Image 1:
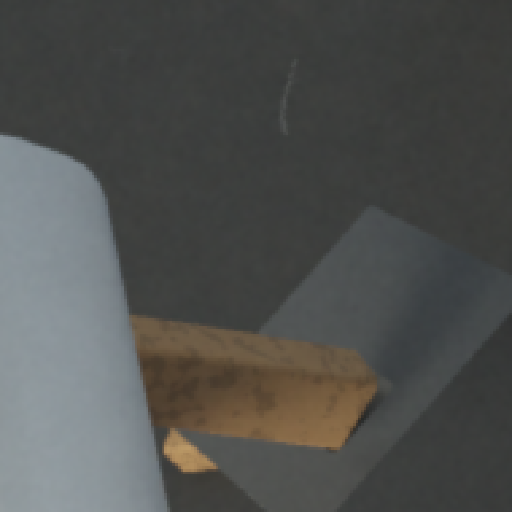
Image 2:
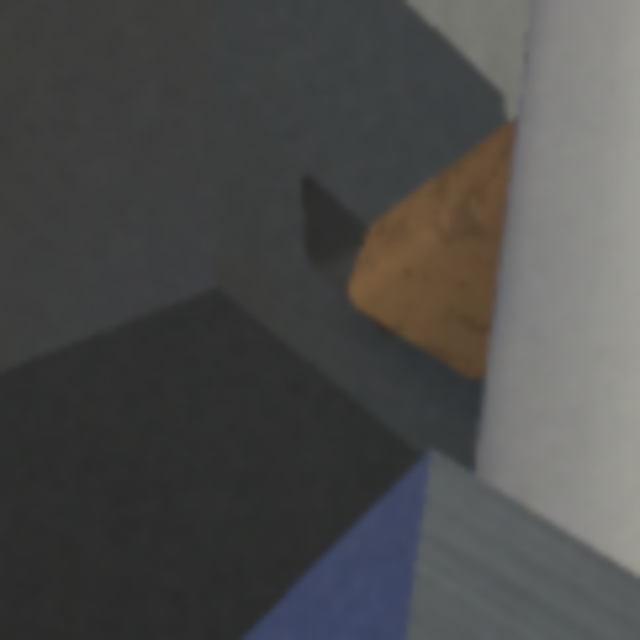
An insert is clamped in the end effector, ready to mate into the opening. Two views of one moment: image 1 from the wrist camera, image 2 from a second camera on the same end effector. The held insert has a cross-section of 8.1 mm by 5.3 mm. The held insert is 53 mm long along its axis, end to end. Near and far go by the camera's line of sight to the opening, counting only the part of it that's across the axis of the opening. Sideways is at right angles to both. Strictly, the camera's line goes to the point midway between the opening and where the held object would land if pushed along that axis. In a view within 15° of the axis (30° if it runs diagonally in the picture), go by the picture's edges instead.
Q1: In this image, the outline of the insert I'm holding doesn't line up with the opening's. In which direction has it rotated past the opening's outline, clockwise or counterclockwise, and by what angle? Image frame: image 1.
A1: Clockwise, 16°.
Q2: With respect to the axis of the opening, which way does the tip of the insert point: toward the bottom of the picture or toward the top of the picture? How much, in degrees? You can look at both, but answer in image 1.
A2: 27 degrees up
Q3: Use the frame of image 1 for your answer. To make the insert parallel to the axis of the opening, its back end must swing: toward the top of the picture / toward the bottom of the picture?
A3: up
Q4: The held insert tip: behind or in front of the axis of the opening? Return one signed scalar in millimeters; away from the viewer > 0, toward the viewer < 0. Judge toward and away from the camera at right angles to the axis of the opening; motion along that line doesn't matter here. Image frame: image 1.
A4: -4.2
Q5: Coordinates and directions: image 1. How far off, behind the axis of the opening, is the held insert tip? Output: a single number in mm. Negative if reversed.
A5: -4.2
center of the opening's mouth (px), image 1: (350, 409)
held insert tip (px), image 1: (344, 398)
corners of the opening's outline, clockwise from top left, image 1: (365, 365), (396, 385), (334, 454), (306, 433)
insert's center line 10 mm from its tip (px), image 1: (254, 386)
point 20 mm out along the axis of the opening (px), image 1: (210, 278)
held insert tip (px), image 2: (429, 298)
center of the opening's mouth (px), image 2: (348, 255)
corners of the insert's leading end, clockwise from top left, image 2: (377, 211), (513, 297), (483, 386), (343, 299)
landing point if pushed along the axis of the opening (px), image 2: (352, 328)
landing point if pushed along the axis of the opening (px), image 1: (373, 426)
